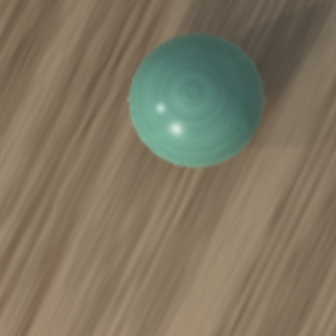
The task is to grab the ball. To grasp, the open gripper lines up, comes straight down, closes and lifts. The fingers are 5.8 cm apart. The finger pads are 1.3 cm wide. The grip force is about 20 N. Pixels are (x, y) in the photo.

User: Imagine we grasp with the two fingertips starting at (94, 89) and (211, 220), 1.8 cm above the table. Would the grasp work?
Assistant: No
